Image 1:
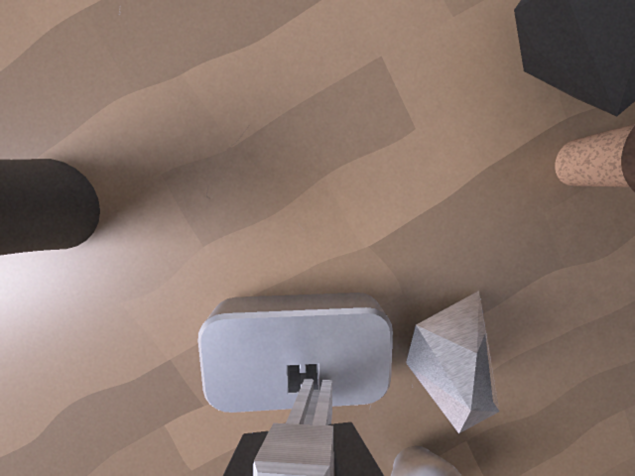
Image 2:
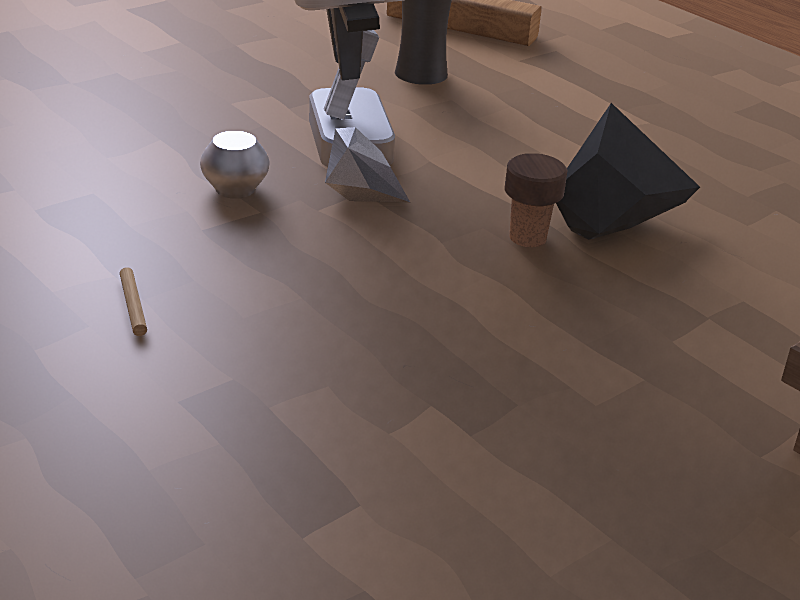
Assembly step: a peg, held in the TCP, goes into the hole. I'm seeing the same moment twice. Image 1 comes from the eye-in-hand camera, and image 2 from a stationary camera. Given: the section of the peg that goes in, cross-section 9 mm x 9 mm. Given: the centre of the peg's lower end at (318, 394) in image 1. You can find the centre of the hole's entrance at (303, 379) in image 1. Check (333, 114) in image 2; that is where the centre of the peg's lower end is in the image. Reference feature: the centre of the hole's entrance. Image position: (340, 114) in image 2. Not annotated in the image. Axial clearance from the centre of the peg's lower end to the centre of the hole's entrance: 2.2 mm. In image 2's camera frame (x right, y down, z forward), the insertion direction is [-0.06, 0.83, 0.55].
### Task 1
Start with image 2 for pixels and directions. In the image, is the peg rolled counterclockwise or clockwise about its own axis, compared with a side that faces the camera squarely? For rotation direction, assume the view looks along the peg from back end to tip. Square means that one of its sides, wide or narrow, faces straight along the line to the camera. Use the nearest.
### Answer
counterclockwise
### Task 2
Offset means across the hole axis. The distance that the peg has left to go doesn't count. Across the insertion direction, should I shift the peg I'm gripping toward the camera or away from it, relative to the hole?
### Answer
I should shift it away from the camera.
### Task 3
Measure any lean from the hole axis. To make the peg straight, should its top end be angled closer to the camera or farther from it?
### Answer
It should be angled closer to the camera.
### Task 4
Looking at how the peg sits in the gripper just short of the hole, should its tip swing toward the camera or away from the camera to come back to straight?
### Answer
Its tip should swing 12° away from the camera.
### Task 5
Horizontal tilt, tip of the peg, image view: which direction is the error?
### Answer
Left
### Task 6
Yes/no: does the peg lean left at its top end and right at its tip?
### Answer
no
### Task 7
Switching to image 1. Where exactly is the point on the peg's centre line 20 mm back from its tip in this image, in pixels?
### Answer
(309, 429)
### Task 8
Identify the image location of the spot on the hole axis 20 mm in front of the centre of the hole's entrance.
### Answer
(303, 435)
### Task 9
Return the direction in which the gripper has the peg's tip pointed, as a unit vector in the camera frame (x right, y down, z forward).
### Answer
[0.10, 0.17, 0.98]
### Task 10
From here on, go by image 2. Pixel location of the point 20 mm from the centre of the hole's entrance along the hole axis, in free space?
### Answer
(341, 76)
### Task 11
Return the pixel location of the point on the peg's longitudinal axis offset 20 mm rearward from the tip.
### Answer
(347, 75)
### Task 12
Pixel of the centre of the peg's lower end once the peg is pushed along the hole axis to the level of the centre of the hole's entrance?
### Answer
(333, 119)
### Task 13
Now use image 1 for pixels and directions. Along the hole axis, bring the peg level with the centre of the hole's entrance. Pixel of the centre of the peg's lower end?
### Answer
(317, 389)
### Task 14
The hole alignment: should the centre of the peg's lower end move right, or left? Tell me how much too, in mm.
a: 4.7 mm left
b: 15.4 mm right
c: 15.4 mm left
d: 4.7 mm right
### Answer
a
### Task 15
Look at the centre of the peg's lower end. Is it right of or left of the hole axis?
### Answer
right
